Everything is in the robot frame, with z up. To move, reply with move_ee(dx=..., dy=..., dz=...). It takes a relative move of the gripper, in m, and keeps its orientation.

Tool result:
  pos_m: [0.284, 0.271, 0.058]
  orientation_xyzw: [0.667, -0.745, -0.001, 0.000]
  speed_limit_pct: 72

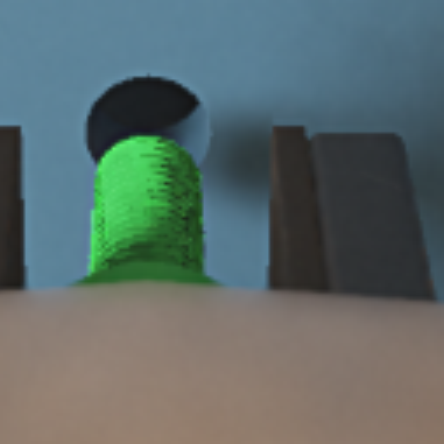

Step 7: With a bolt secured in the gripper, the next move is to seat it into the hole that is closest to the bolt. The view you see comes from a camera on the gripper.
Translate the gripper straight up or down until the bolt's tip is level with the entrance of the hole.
move_ee(dx=0.000, dy=0.000, dz=-0.006)
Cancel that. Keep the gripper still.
move_ee(dx=0.000, dy=0.000, dz=0.000)
